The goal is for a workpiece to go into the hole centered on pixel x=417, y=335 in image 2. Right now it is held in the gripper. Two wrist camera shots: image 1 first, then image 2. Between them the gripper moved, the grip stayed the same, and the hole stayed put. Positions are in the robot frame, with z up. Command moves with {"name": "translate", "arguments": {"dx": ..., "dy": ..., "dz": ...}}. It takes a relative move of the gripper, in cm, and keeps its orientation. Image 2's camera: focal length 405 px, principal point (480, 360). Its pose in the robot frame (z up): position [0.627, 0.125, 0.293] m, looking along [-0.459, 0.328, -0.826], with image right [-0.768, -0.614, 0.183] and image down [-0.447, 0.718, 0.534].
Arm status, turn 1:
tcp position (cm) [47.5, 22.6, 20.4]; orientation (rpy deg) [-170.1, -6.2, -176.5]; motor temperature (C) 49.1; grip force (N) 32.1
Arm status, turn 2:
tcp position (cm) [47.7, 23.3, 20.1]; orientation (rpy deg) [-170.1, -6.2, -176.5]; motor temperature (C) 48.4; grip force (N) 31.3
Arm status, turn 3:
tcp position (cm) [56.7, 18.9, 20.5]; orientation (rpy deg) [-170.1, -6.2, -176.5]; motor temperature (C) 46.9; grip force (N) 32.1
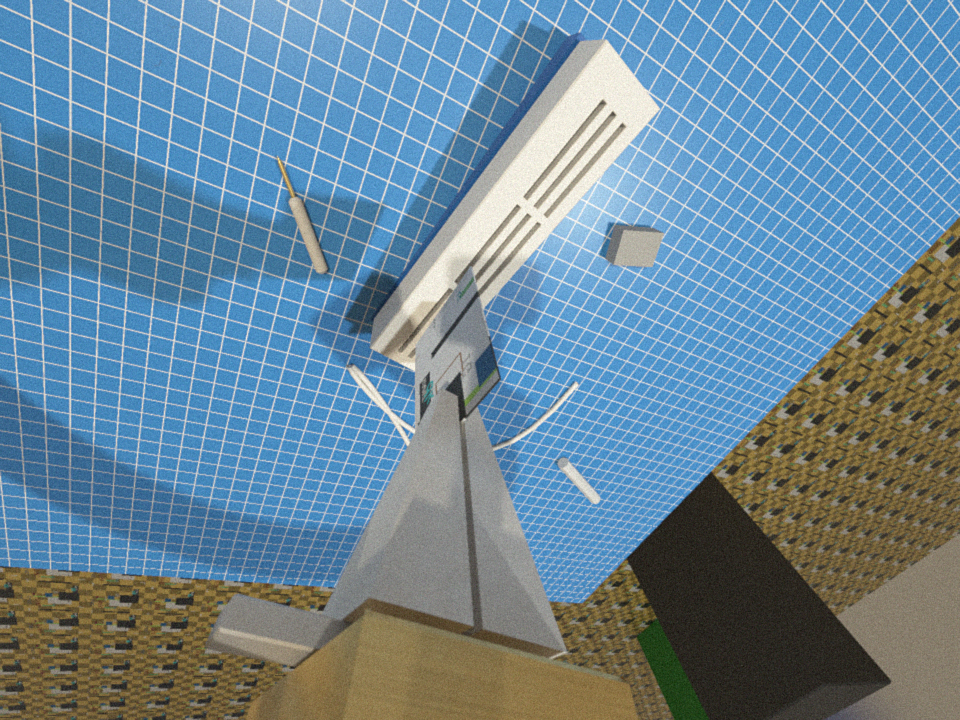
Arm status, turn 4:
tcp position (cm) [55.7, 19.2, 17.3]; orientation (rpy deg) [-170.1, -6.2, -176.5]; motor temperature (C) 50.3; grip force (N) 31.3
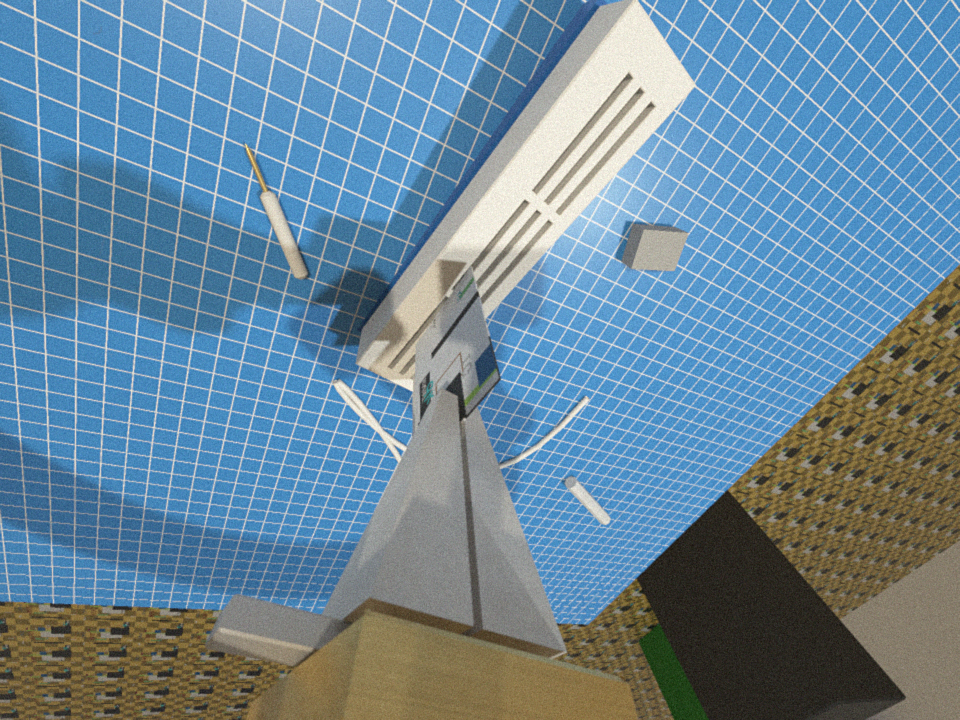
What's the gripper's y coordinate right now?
19.2 cm
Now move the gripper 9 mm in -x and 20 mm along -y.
{"name": "translate", "arguments": {"dx": -0.9, "dy": -2.0, "dz": 0.0}}
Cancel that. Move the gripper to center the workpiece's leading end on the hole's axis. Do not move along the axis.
{"name": "translate", "arguments": {"dx": 0.0, "dy": 2.3, "dz": -0.2}}
